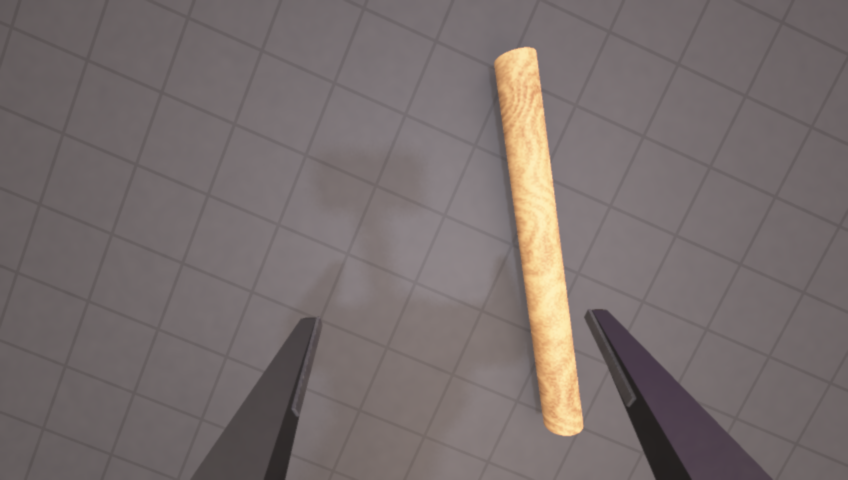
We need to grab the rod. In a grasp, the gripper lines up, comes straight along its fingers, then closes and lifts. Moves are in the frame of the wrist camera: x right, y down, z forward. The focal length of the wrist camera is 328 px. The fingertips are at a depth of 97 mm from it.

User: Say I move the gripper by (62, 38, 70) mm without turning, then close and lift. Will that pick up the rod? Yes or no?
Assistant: Yes

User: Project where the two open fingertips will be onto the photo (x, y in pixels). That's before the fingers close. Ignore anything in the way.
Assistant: (486, 361) and (638, 356)

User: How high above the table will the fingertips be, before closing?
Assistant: 12 mm

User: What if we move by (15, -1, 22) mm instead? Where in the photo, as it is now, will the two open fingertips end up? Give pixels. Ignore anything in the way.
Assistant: (382, 304) and (597, 298)

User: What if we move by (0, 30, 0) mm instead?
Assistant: (321, 422) and (585, 414)

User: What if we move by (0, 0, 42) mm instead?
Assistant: (352, 296) and (536, 290)

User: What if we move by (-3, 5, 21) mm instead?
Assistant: (330, 320) and (547, 313)

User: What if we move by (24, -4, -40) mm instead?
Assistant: (386, 353) and (838, 339)

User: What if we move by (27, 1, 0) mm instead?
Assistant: (412, 324) and (676, 316)

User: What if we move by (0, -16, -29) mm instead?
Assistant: (277, 276) and (655, 265)

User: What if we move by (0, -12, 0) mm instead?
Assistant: (321, 279) and (585, 272)
